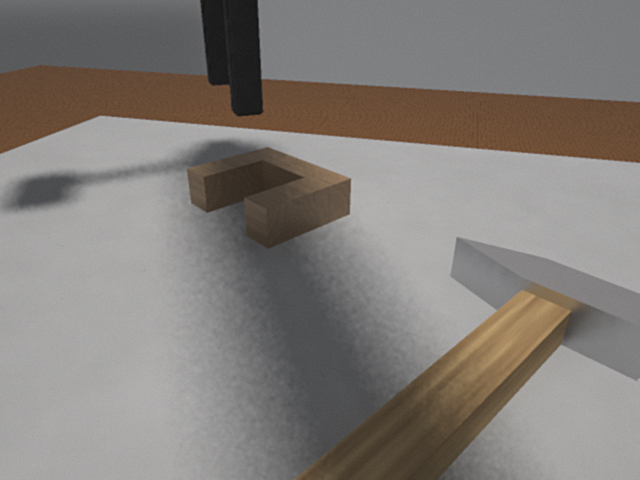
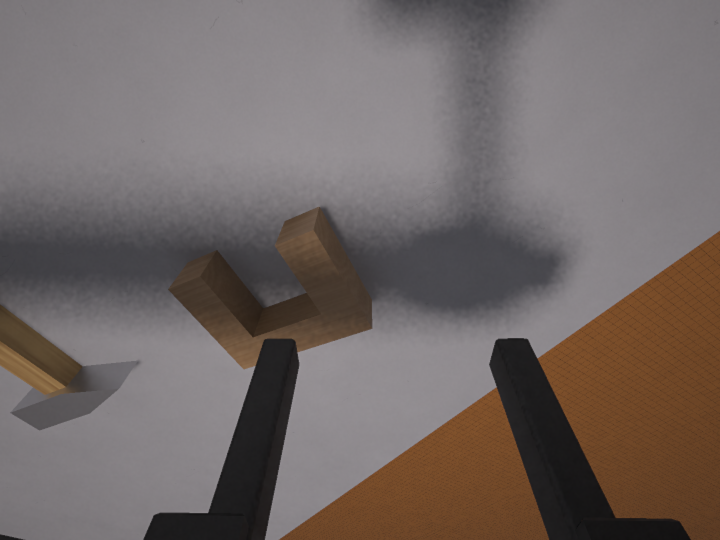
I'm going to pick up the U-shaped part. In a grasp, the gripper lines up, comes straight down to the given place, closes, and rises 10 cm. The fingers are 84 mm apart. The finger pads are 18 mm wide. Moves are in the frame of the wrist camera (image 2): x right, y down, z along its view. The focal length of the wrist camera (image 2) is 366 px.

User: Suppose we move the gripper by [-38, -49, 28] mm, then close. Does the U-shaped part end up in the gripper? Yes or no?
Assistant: Yes
